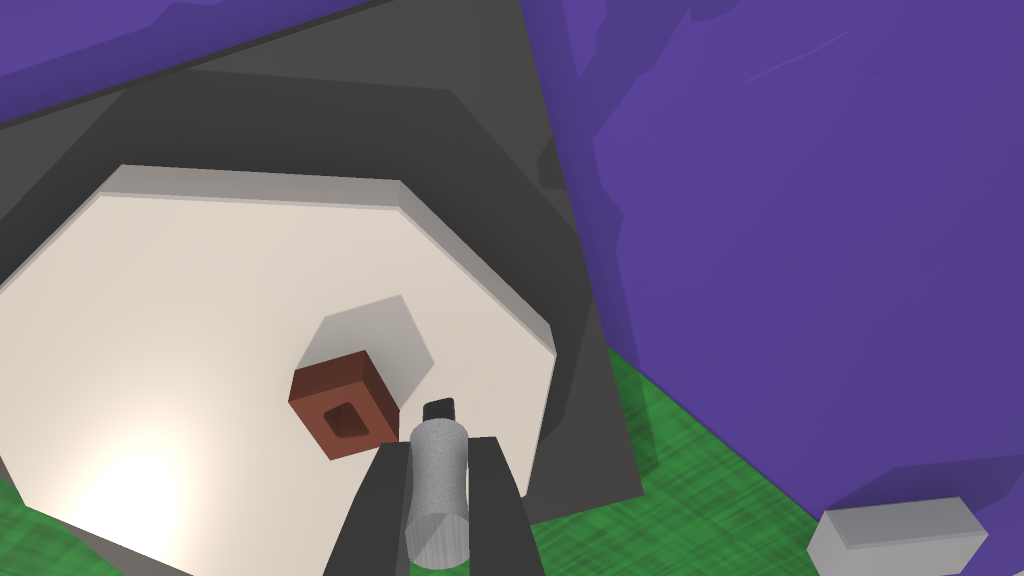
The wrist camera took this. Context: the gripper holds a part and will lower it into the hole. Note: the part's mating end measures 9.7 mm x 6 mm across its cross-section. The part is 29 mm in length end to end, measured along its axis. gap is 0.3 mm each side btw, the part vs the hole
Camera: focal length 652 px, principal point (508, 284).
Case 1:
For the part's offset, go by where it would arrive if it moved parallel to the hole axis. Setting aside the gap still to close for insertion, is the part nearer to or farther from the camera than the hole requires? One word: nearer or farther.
nearer

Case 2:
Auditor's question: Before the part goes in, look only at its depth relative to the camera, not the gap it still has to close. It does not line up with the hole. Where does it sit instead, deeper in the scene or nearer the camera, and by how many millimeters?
Nearer the camera, 7.6 mm

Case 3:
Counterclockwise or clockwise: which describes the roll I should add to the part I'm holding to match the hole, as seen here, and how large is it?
Counterclockwise, 15°.

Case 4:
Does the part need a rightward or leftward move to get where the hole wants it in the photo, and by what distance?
Leftward, 18.4 mm

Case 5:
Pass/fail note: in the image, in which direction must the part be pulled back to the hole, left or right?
Left

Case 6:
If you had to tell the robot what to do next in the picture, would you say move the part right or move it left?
I'd say move it left.

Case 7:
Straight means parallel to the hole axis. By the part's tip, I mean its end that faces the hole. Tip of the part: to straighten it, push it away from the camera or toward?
Toward

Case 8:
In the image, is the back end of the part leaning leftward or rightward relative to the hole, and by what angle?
Leftward, 2°
